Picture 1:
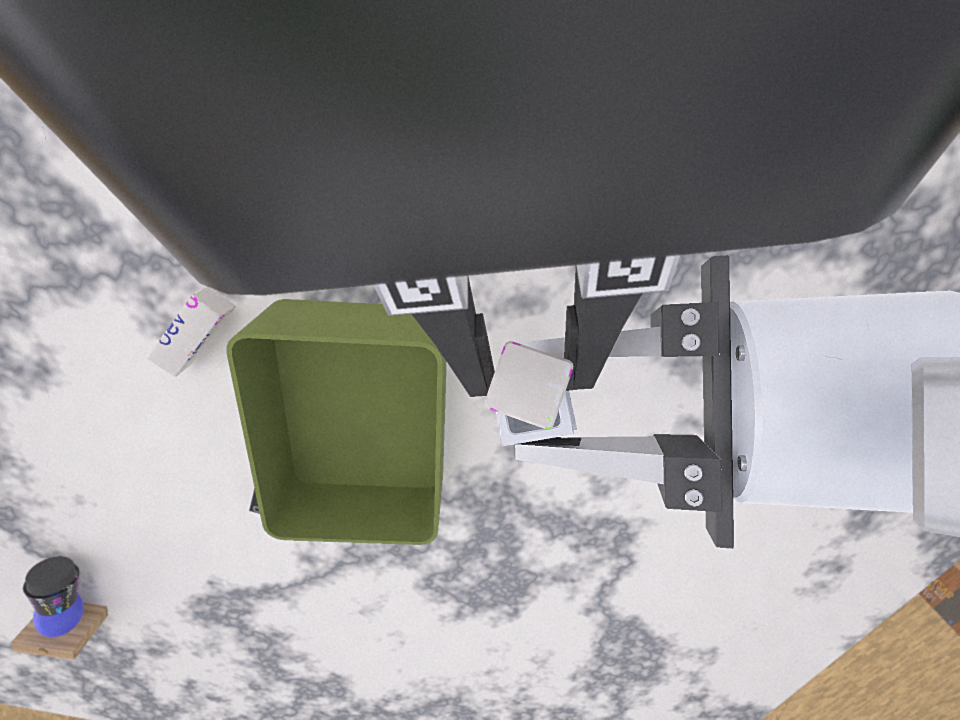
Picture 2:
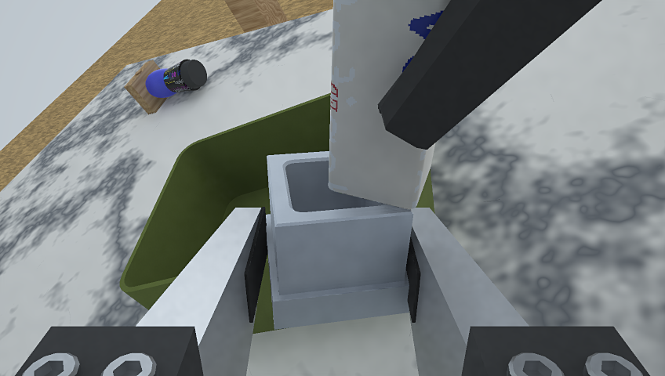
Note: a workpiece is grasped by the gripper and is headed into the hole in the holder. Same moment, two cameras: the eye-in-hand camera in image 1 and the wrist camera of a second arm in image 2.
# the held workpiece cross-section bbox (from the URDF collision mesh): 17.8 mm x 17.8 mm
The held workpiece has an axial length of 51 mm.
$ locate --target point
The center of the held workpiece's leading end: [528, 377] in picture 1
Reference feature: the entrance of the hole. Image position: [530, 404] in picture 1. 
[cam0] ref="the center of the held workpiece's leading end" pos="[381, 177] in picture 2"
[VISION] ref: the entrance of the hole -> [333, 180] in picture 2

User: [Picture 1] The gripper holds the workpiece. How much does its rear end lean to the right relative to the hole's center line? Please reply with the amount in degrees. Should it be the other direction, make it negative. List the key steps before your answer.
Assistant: Tip at [528, 377]
50 mm back along its center line: [528, 384]
If it were straight, that would be at [516, 386]
The difference has a component of 12.5 px to the right
At about 4.04 px/mm, that's 12.5 / 4.04 = 3.1 mm
Its rear end leans asin(3.1 / 50) = 4° that way, so its tip points to the left
So: 4
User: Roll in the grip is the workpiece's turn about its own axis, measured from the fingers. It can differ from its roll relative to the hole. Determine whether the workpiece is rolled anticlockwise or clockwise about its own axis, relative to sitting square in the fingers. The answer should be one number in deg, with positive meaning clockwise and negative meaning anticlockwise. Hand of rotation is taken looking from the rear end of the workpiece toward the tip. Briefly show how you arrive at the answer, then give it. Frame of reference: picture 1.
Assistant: Across its tip, its midline runs from [506, 369] to [550, 385]
Square in the fingers, that would run from [505, 379] to [551, 375]
So it's rolled about 23° clockwise
So: 23
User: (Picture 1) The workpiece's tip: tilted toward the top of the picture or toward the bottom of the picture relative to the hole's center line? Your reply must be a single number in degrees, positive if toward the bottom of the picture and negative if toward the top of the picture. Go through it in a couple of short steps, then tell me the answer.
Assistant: Tip at [528, 377]
50 mm back along its center line: [528, 384]
If it were straight, that would be at [516, 386]
The difference has a component of 1.8 px toward the top of the picture
At about 4.03 px/mm, that's 1.8 / 4.03 = 0.4 mm
Its rear end leans asin(0.4 / 50) = 0° that way
So: 0
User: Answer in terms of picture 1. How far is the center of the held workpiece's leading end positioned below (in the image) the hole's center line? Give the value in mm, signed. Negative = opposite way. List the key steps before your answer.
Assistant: Tip at [528, 377], hole at [530, 404]
Gap along the axis ≈ 0.8 mm
Pushed straight in, it lands at [528, 377]
Its miss has a component of 27.4 px toward the top of the picture
Scale that way ≈ 2.79 px/mm
Offset = 27.4 / 2.79 = 9.8 mm
So: -9.8
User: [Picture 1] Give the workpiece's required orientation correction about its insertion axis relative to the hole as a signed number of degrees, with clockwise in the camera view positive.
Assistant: -30°
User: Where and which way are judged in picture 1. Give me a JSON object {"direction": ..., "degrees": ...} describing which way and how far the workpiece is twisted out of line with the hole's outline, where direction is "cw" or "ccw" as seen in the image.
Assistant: {"direction": "cw", "degrees": 30}
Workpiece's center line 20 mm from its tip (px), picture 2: [391, 87]
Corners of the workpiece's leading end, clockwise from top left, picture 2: [355, 148], [428, 164], [412, 210], [329, 190]
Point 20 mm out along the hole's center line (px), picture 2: [335, 88]
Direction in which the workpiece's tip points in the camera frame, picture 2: [-0.03, 0.80, 0.60]
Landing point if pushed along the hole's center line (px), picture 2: [381, 180]
